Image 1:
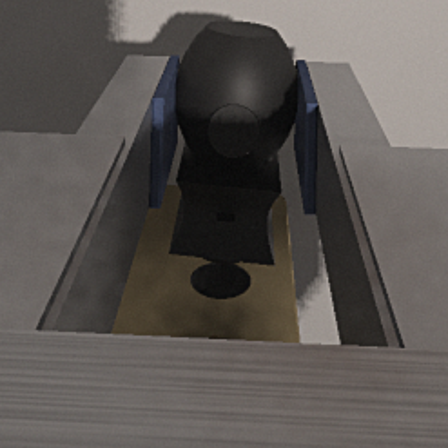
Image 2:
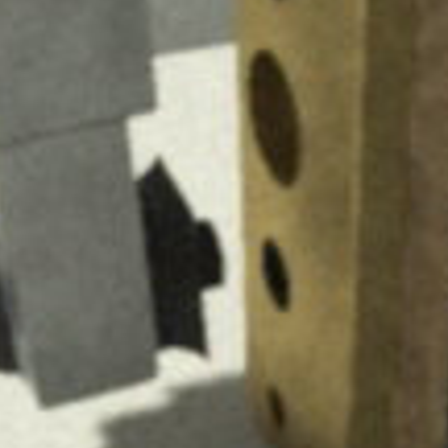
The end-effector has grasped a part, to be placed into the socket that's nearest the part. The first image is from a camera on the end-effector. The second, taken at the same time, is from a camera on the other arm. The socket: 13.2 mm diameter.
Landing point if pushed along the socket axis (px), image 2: (274, 238)
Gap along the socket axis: 10.8 mm
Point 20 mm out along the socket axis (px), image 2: (167, 300)
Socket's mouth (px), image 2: (275, 275)
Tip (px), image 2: (216, 252)
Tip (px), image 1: (221, 249)
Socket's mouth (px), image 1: (220, 279)
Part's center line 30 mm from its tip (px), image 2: (42, 291)
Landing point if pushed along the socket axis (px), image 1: (220, 300)
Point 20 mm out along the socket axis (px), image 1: (223, 189)
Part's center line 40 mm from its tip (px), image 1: (239, 58)
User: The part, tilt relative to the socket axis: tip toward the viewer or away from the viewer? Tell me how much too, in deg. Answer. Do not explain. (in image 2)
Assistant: Toward, 5°
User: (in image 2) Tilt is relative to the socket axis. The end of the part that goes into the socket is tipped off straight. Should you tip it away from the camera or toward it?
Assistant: away
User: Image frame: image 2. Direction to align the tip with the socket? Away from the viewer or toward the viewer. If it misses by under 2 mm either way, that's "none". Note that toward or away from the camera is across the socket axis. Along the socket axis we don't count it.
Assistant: Away
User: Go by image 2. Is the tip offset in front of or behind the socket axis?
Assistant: In front
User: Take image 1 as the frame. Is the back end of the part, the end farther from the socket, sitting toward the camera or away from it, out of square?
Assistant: Away from it
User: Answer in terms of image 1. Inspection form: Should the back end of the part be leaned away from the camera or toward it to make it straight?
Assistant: The back end should be leaned 3° toward the camera.
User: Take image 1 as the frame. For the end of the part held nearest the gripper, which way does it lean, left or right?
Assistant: right
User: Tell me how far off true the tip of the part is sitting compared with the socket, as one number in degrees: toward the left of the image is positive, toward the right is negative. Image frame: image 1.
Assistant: 4°
